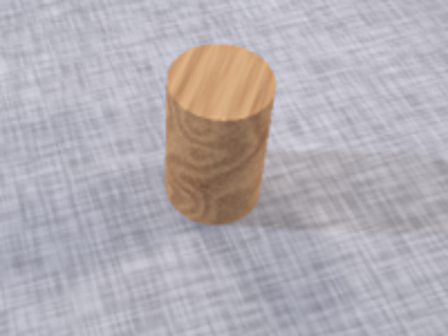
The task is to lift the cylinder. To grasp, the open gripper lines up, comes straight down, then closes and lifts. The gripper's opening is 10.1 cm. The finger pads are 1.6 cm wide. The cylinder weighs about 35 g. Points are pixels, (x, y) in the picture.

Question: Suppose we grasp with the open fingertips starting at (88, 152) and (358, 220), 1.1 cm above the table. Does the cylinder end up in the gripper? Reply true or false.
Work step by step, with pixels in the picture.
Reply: Way in: clear.
The fingers overlap it by 4.6 cm from their tips.
Width at the pads: 3.5 cm
Once gripped, the pads press on it head-on.
Weight: about 35 g
Center of mass: (216, 136), 0.8 cm horizontally from the middle of where it's gripped
The pads can hold that.
Answer: true
